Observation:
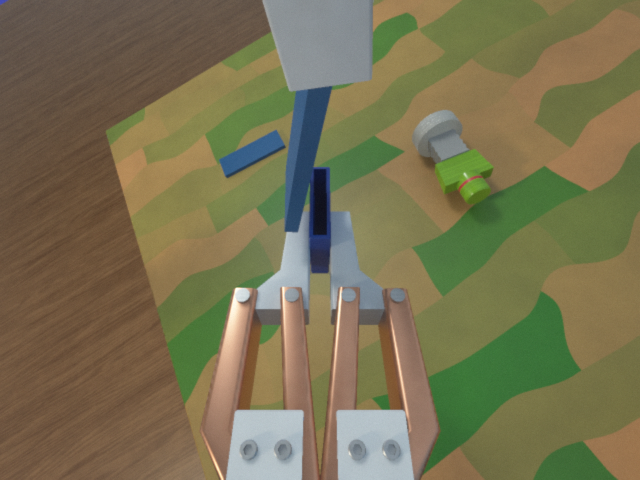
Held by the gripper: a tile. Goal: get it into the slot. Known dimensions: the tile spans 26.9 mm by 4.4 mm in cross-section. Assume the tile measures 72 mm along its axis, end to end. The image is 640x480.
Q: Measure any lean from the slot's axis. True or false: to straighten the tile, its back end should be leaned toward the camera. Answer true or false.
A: true
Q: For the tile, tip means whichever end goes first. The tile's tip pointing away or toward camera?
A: toward
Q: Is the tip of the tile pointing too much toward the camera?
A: Yes
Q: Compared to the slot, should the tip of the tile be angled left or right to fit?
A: Right.
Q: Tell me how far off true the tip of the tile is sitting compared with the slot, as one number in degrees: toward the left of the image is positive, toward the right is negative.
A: 10°
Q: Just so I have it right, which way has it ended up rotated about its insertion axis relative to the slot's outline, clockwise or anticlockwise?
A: Anticlockwise
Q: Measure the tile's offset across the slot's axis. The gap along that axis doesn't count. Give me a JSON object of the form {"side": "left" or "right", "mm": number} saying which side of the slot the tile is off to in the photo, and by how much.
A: {"side": "left", "mm": 9.8}
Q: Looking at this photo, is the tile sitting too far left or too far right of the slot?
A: It's sitting too far left.
